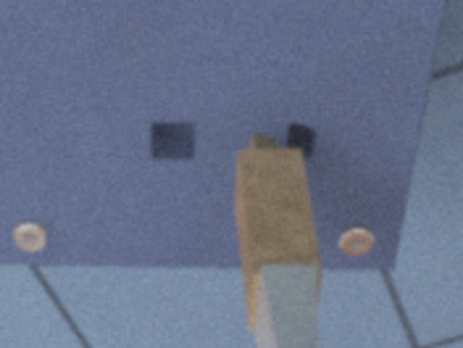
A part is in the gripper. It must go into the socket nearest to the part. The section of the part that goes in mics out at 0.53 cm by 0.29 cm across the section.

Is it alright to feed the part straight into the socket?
Not yet. Move the part 4 mm to the right. Then slide it straight in.
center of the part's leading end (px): (263, 151)
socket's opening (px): (300, 143)
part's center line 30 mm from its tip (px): (290, 339)
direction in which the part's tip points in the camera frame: [-0.04, -0.76, 0.65]
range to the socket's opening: 15.7 cm
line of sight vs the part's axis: 38°
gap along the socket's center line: 1 mm
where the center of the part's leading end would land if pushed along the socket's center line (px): (263, 146)
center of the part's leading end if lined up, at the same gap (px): (301, 148)
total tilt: 2°
